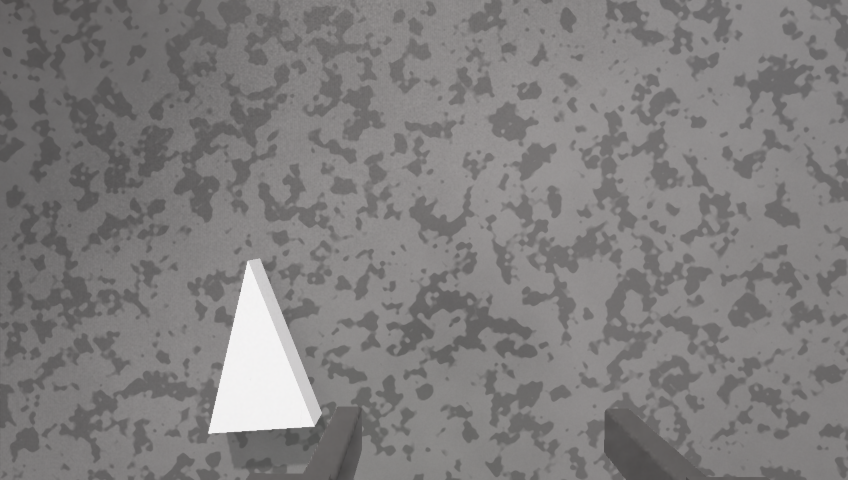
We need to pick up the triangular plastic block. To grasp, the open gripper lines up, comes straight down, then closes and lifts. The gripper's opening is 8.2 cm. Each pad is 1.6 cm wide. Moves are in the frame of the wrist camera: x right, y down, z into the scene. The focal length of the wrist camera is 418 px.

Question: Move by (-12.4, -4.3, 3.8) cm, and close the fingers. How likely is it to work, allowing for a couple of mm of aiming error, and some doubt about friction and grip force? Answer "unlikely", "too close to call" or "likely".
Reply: likely

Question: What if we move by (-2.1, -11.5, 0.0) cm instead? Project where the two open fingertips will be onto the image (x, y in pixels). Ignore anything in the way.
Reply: (302, 92) and (541, 93)
